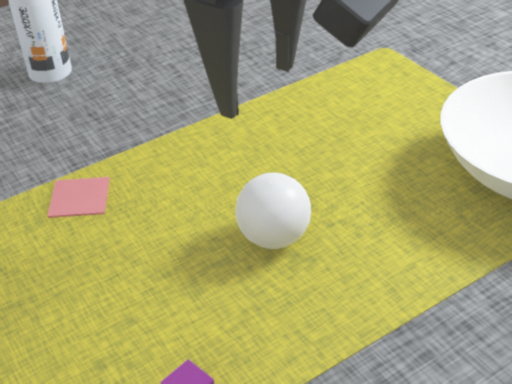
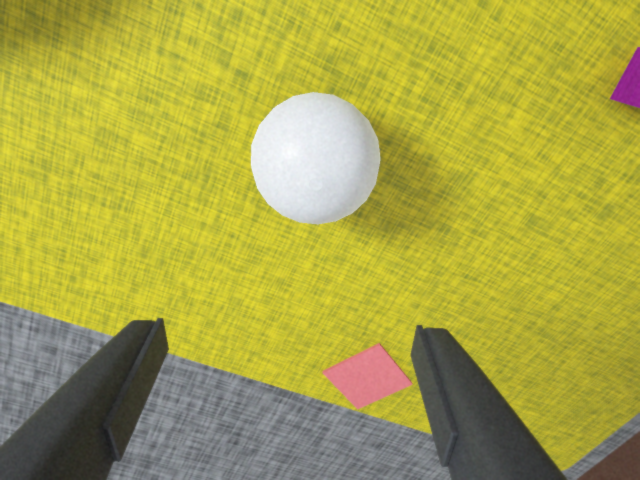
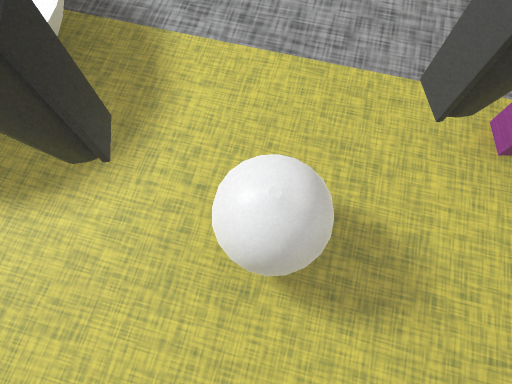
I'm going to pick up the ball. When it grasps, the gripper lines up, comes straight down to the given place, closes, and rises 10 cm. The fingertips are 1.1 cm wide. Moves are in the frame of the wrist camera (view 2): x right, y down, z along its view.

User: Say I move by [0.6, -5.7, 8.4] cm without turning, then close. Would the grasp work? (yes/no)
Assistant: yes
